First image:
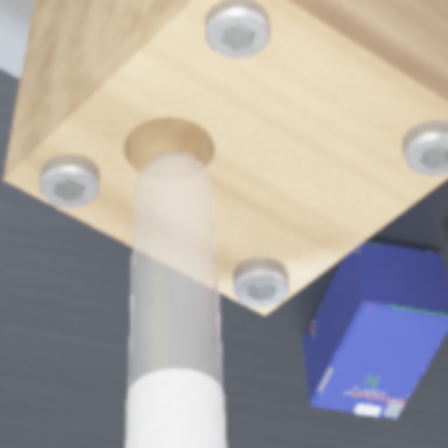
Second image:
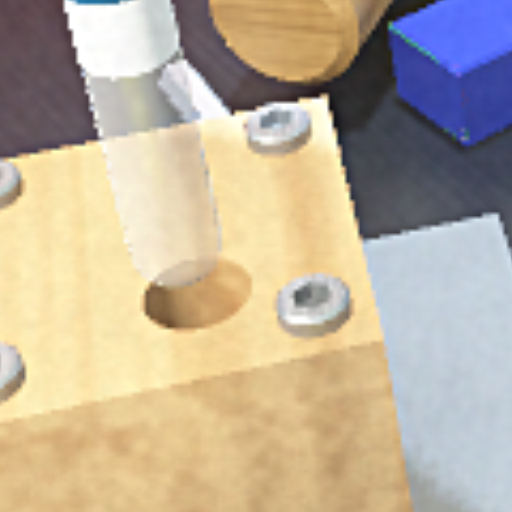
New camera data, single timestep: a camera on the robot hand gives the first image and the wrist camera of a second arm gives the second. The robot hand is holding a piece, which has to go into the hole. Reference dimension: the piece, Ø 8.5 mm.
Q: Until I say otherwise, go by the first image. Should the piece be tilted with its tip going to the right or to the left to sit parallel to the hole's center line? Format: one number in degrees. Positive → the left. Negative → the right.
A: 0
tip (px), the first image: (173, 162)
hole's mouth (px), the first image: (169, 149)
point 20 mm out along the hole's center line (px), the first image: (167, 322)
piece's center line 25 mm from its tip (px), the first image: (175, 397)
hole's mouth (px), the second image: (197, 293)
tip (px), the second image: (183, 276)
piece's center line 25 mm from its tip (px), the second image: (129, 49)
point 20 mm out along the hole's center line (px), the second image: (157, 117)
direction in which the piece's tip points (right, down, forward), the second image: [0.10, 0.84, 0.53]
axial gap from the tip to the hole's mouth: 2 mm
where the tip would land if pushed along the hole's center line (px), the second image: (188, 295)
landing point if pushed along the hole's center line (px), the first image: (174, 145)
